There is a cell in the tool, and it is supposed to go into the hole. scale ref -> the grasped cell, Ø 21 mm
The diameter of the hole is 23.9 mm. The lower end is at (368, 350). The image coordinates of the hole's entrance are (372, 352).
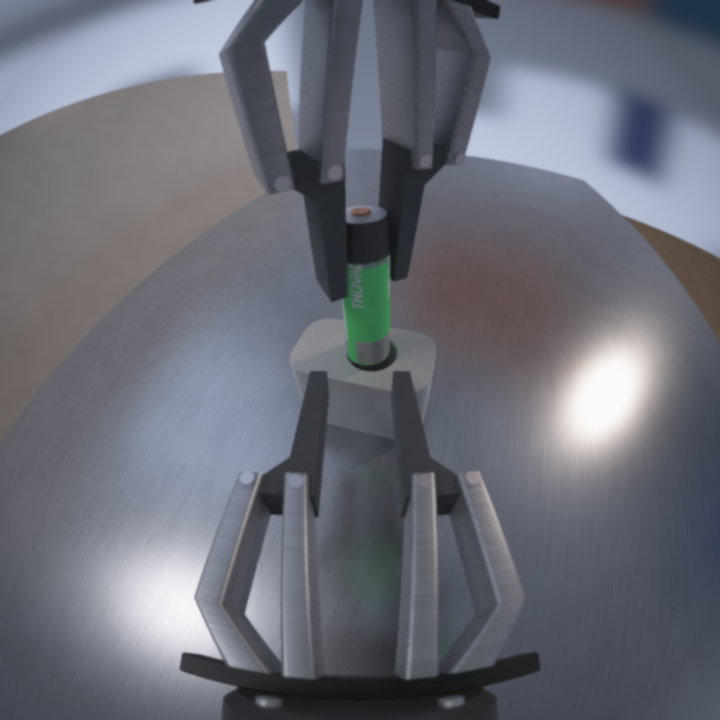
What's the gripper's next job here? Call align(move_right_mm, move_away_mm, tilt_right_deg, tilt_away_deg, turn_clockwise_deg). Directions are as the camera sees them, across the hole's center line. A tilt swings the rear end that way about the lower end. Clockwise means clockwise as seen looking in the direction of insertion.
align(1.9, -1.4, 0, 0, 0)
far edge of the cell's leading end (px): (367, 336)
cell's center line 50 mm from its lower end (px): (363, 260)
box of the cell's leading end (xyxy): [347, 336, 389, 365]
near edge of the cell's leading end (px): (368, 365)
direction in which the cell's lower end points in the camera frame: [0.05, 0.69, 0.72]

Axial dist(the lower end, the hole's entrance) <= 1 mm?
yes
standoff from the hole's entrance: 0.2 mm
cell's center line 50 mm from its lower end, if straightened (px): (363, 260)
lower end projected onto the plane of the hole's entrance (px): (368, 350)
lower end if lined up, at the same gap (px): (372, 352)
